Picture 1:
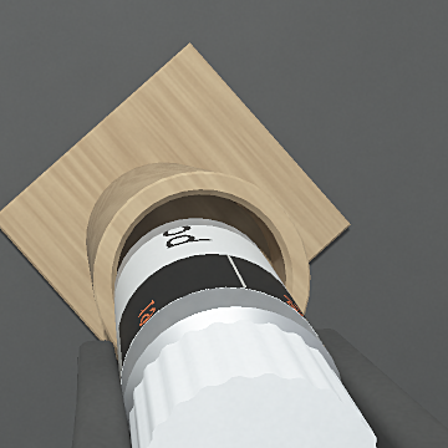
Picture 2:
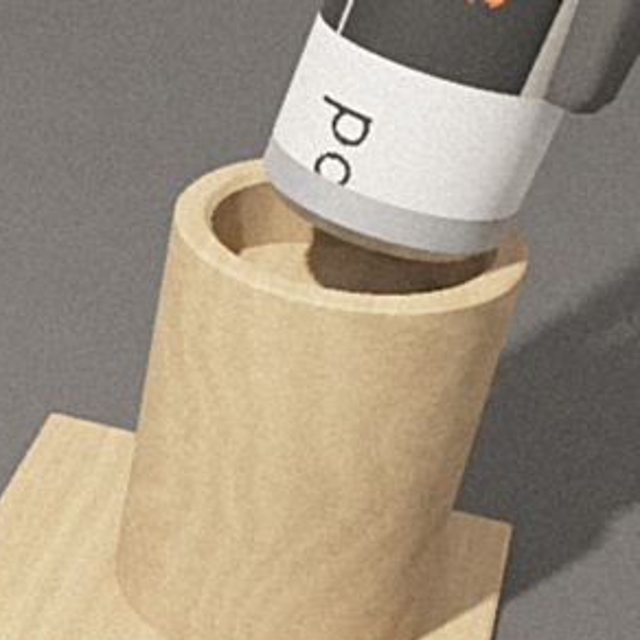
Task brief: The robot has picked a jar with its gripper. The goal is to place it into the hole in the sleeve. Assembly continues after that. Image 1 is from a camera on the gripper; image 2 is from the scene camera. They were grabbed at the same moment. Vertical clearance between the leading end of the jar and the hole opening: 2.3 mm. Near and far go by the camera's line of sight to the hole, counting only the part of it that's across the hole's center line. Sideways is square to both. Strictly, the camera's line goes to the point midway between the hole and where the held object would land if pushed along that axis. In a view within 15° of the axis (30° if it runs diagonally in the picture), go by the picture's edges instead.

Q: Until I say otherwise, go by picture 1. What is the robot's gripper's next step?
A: Tilt the jar's back end 11° up in the image, pivoting on its leading end. Move the jar 0.0022 m right and 0.0011 m up in the image. Then guide it straight in.
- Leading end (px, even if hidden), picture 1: (191, 289)
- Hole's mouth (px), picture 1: (202, 280)
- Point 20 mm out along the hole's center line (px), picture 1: (228, 307)
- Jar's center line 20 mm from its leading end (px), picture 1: (211, 346)
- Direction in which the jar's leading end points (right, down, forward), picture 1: [0.01, -0.19, 0.98]
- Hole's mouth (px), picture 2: (348, 227)
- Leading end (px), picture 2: (374, 214)
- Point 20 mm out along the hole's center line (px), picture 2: (389, 51)
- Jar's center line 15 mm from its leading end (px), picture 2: (430, 82)
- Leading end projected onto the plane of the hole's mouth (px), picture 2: (369, 233)
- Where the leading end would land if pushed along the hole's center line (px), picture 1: (189, 287)
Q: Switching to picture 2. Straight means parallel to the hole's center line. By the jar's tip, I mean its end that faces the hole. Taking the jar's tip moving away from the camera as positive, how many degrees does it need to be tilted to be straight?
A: 7°
